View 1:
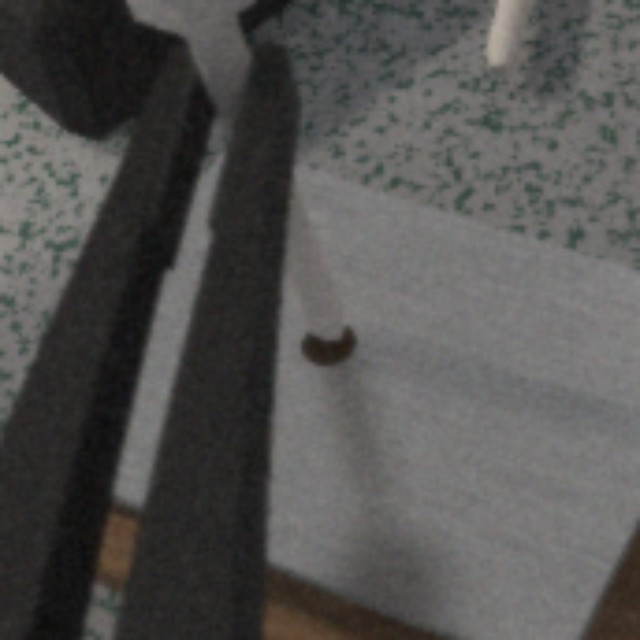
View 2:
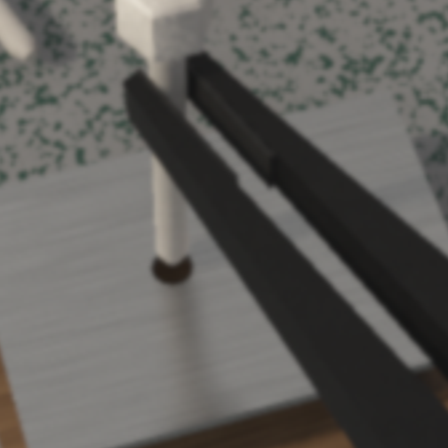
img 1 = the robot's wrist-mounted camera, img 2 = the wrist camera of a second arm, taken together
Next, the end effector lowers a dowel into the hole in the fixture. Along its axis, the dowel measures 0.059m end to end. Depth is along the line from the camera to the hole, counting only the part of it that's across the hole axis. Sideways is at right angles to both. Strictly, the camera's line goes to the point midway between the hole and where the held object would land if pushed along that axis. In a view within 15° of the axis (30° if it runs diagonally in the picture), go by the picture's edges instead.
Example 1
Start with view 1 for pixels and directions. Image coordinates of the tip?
(332, 332)
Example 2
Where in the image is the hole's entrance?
(328, 343)
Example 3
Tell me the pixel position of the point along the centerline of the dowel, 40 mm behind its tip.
(228, 72)
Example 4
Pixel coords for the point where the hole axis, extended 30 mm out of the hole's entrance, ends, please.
(264, 136)
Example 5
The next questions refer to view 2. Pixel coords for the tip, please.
(172, 257)
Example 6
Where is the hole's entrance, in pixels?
(172, 267)
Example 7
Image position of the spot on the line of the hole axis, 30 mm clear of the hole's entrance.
(157, 122)
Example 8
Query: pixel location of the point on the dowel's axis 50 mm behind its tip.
(166, 26)
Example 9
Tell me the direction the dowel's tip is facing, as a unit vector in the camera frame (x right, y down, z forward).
[-0.04, 0.47, 0.88]
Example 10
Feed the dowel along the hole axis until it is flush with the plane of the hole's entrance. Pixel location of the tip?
(173, 262)
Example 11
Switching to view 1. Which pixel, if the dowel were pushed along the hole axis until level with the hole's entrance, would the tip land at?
(334, 339)
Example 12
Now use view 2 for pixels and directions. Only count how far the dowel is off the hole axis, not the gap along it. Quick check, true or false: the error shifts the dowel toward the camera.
False
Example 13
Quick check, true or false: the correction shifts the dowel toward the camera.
True
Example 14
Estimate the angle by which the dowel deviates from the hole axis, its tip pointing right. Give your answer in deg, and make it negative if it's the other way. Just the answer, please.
-2
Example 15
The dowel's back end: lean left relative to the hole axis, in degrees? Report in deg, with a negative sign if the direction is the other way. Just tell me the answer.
-2
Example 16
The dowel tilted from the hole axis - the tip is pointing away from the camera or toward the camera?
Away
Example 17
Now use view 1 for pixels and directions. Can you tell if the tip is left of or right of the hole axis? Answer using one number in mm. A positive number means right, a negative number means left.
0.7
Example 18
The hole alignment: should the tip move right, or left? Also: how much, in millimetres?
Left, 0.7 mm
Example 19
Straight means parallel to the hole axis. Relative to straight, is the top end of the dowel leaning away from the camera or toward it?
It leans 5 degrees toward the camera.
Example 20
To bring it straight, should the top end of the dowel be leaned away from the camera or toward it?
Lean it 5 degrees away from the camera.
